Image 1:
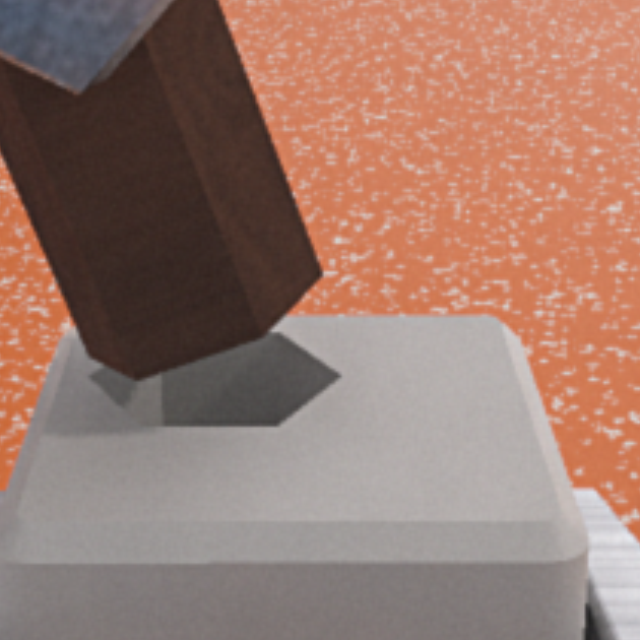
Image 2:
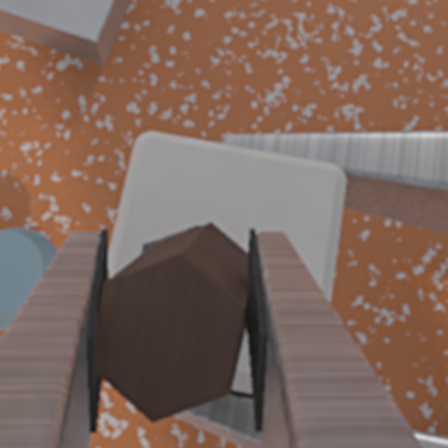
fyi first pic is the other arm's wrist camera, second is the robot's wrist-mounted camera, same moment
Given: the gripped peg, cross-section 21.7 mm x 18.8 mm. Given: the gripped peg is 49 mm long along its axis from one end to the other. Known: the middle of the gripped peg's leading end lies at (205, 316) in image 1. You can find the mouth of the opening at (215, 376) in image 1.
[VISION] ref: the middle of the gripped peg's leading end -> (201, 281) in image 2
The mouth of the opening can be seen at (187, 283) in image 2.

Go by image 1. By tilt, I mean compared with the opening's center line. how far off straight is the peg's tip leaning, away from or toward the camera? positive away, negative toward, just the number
-2.4°

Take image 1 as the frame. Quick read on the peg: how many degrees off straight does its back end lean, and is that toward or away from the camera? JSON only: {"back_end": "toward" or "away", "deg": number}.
{"back_end": "away", "deg": 2.4}

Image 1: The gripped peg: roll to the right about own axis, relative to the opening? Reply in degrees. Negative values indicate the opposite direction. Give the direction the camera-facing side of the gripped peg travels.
0.4

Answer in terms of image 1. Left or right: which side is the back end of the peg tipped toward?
Left

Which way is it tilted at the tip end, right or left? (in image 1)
right

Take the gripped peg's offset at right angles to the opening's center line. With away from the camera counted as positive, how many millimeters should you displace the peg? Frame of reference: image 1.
2.9 mm

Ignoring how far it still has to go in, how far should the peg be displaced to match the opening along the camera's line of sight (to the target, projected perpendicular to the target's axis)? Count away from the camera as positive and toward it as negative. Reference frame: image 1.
+2.9 mm

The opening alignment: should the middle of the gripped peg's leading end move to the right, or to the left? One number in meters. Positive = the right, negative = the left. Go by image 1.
0.0007

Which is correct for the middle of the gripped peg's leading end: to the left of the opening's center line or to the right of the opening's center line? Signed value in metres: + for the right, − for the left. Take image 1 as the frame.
-0.0007
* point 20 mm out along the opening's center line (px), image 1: (212, 161)
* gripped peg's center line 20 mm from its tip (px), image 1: (119, 104)
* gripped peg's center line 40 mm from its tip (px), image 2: (175, 324)
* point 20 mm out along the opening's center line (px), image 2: (184, 259)
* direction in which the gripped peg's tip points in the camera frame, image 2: [0.07, 0.11, 0.99]
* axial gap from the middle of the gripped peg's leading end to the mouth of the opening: 0.0069 m
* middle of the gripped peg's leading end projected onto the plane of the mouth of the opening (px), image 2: (201, 289)
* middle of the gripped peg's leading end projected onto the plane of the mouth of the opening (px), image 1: (206, 390)

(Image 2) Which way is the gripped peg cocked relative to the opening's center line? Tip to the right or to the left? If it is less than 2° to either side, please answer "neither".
right

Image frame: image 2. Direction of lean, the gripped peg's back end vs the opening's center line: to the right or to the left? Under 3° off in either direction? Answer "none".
left
